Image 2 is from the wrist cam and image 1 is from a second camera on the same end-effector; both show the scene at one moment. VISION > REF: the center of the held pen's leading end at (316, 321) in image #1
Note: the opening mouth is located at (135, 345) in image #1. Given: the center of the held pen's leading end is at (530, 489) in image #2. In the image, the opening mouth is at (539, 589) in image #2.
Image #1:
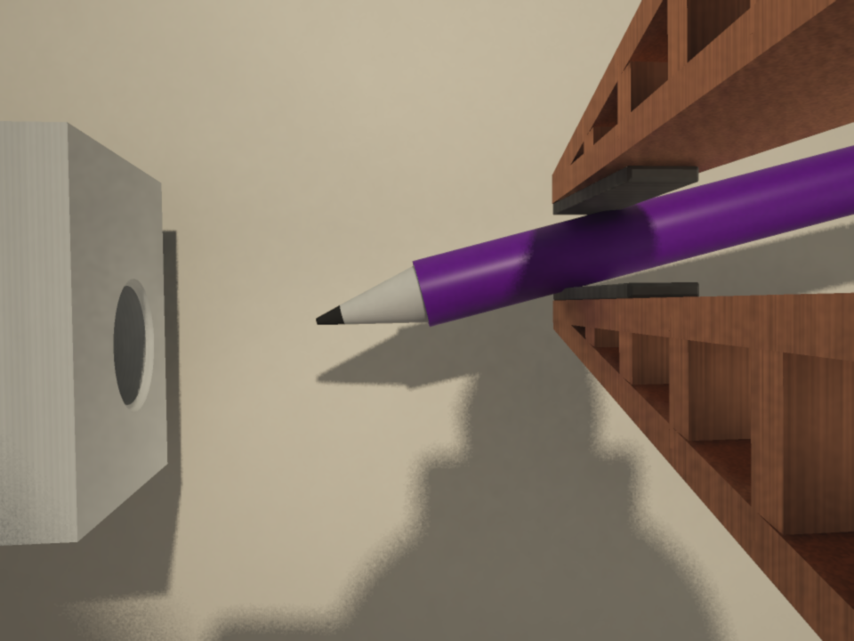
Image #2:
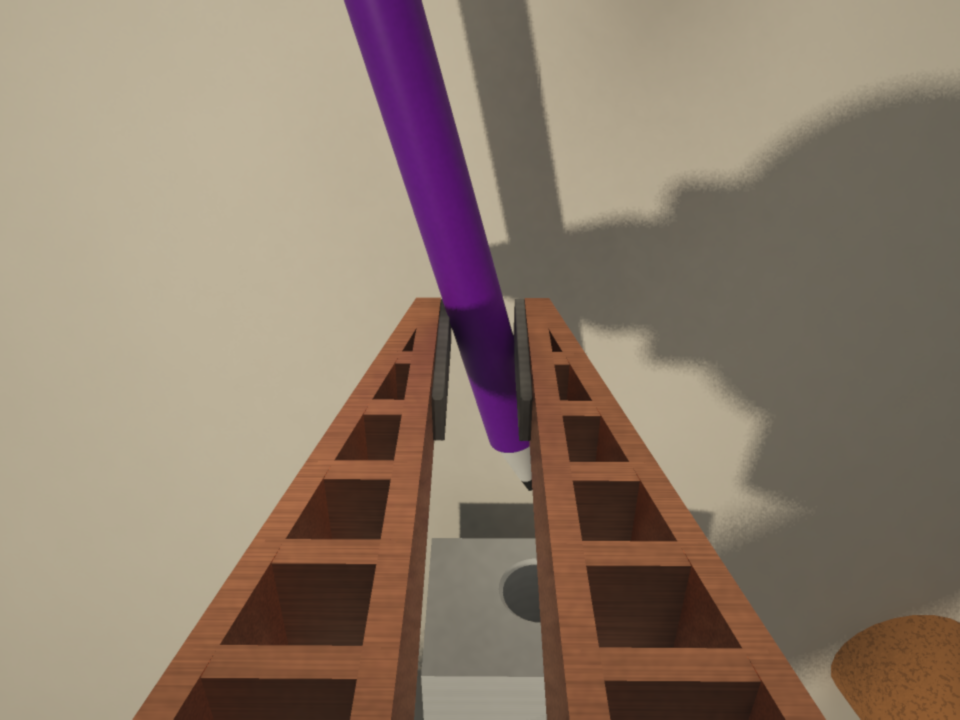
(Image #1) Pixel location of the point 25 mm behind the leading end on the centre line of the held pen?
(476, 279)
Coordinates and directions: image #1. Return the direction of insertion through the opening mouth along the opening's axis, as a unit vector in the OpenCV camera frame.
[-0.99, 0.02, -0.11]
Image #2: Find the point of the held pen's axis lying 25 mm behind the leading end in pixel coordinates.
(504, 402)
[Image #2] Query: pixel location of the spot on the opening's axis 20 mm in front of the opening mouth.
(543, 525)
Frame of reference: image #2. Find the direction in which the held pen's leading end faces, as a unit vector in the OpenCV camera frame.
[0.24, 0.77, 0.59]
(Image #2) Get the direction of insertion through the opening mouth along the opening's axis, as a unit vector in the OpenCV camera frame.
[0.00, 0.84, 0.55]
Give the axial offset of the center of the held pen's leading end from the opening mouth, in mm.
24.5
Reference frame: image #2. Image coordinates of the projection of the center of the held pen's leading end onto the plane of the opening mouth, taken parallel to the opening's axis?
(526, 568)
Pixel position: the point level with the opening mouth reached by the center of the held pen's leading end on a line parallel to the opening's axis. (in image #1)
(147, 324)
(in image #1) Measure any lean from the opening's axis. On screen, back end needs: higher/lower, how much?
Lower, 13.9°
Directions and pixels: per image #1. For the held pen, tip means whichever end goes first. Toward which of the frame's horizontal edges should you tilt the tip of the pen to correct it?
Toward the top edge
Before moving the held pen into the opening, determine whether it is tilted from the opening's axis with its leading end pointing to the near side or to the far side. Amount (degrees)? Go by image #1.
4.8° to the far side
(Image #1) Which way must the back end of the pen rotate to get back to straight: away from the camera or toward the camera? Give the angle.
Away from the camera, 4.8°
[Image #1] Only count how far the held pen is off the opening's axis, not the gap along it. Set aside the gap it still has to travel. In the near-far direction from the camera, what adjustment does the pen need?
Move it nearer the camera.
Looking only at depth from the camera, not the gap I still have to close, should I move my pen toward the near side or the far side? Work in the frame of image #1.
Toward the near side.
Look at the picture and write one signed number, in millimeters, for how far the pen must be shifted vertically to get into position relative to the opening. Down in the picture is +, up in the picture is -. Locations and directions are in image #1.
+2.9 mm
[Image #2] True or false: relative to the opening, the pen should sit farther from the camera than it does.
False
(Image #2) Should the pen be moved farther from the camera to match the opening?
No
